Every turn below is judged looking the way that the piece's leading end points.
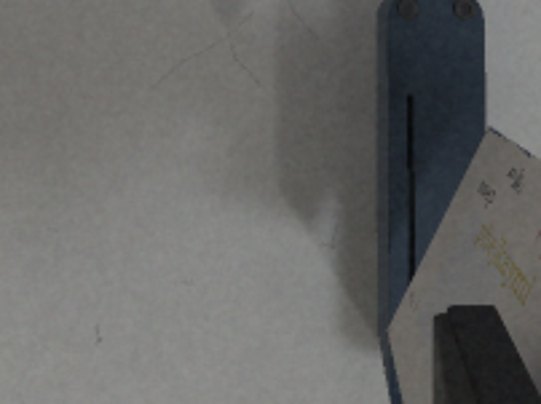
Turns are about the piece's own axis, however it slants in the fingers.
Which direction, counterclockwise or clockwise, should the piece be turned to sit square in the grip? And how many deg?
counterclockwise, 28 degrees

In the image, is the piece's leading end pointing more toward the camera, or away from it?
away

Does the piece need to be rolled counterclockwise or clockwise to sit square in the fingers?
counterclockwise
